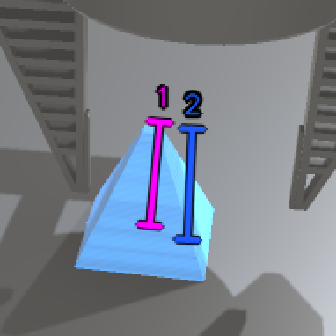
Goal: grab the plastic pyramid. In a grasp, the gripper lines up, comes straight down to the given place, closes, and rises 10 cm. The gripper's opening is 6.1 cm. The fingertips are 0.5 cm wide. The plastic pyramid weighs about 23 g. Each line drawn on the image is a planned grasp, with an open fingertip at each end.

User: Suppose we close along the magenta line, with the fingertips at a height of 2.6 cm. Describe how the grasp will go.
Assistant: It's held firmly, and lifts cleanly.
